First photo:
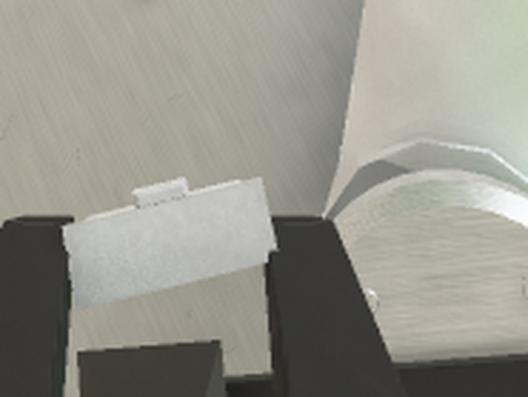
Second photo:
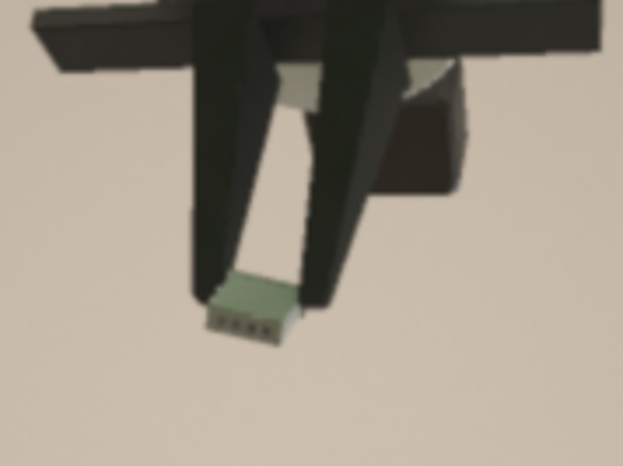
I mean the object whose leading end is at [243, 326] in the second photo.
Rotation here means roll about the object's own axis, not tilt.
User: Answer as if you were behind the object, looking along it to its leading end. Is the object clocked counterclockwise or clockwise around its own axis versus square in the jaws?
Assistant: counterclockwise
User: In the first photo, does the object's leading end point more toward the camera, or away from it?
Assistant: away
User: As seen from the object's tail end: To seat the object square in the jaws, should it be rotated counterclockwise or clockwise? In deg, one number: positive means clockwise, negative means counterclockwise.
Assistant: +13
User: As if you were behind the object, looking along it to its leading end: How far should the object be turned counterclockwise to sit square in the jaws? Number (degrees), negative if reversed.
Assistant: -13
